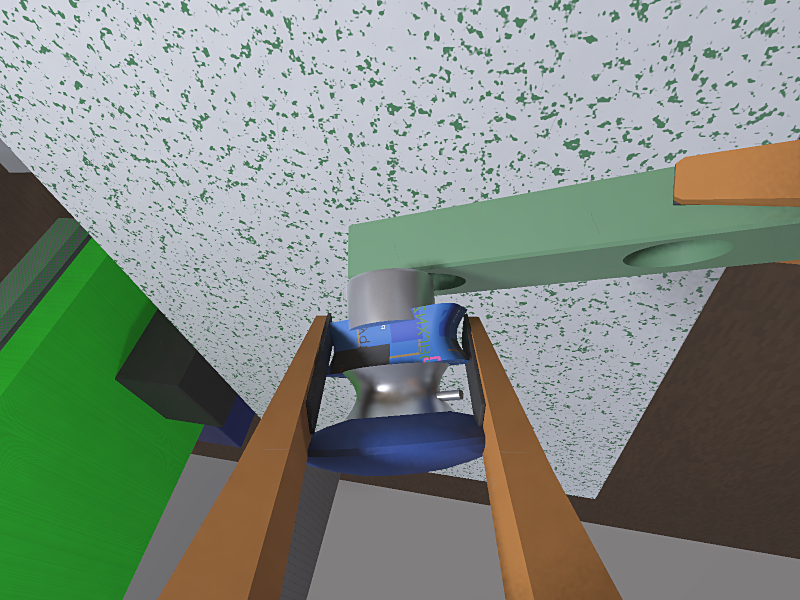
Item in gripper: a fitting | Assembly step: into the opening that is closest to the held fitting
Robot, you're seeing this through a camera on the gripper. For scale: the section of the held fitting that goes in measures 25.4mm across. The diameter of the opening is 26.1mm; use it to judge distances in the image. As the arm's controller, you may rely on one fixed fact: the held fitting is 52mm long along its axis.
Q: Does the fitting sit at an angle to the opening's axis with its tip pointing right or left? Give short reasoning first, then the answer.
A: Tip at (389, 280)
50 mm back along its center line: (403, 459)
If it were straight, that would be at (390, 459)
The difference has a component of 13.4 px right
At about 3.7 px/mm, that's 13.4 / 3.7 = 3.6 mm
Its back end leans asin(3.6 / 50) = 4° that way, so its tip points left
Final answer: Left
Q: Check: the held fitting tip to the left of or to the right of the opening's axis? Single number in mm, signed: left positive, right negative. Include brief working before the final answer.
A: Tip at (389, 280), opening at (426, 282)
Gap along the axis ≈ 3.9 mm
Pushed straight in, it lands at (389, 267)
Its miss has a component of 37.1 px left
Scale that way ≈ 3.18 px/mm
Offset = 37.1 / 3.18 = 11.7 mm
Final answer: 11.7
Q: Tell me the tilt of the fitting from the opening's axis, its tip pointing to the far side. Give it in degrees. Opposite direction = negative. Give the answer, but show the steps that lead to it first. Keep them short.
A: If it were straight, the fitting would be seen about 76° from end-on
It's seen about 74° from end-on
Its back end leans 76 - 74 = 2° to the near side, so its tip points to the far side
Final answer: 2
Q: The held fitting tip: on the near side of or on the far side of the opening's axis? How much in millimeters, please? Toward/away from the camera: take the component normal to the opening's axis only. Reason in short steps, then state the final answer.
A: Tip at (389, 280), opening at (426, 282)
Gap along the axis ≈ 3.9 mm
Pushed straight in, it lands at (389, 267)
Its miss has a component of 15.5 px to the near side
Scale that way ≈ 0.77 px/mm
Offset = 15.5 / 0.77 = 20.1 mm
Final answer: Near side, 20.1 mm
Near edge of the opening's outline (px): (428, 273)
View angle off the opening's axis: 77°
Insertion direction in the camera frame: [-0.01, -0.98, 0.19]
